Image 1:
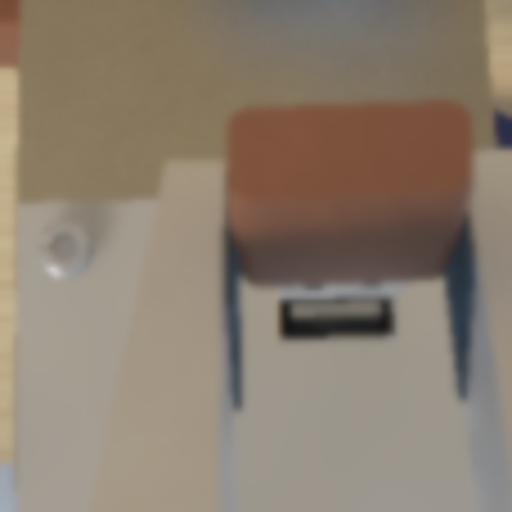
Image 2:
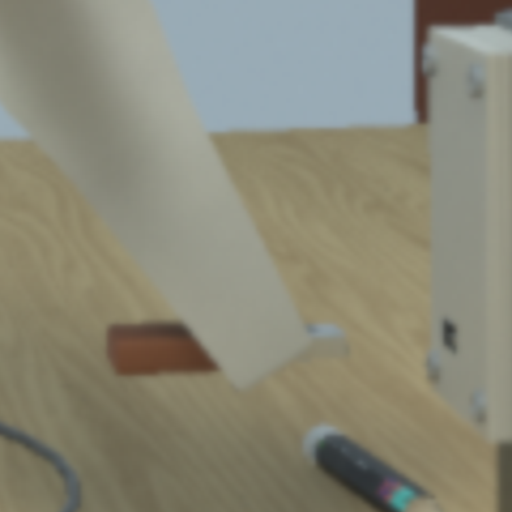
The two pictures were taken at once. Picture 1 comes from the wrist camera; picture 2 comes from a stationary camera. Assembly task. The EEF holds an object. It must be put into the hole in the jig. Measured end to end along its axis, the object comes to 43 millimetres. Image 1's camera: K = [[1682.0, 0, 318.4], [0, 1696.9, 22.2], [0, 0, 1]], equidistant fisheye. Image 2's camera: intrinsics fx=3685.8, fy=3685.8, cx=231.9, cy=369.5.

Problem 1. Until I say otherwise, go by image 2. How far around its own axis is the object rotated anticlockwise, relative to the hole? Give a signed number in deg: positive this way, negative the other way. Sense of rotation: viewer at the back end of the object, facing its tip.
0

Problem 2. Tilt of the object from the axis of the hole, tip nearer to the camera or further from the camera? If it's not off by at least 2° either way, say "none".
none

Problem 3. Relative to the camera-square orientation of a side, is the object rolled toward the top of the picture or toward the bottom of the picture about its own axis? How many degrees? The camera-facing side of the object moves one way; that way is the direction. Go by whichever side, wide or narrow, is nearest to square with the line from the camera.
Hard to tell from this view: somewhere between 1° up and 30° down. I'd look again from closer, or from another side.

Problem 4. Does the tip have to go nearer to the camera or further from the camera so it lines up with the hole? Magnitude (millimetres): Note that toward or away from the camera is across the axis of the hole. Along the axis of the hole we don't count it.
0 mm
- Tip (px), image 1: (340, 274)
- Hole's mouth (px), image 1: (336, 315)
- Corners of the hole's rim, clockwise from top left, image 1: (278, 295), (393, 291), (395, 336), (279, 340)
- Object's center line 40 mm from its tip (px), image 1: (349, 160)
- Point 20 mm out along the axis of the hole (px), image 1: (340, 276)
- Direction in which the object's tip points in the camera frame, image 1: [0.00, 0.35, 0.94]
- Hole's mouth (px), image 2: (449, 336)
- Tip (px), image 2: (341, 340)
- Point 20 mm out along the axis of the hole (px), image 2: (344, 340)
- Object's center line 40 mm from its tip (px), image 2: (127, 349)
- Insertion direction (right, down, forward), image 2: [0.99, -0.04, 0.14]
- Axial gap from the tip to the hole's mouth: 21 mm
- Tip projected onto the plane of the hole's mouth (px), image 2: (449, 336)
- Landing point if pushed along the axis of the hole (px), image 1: (336, 315)
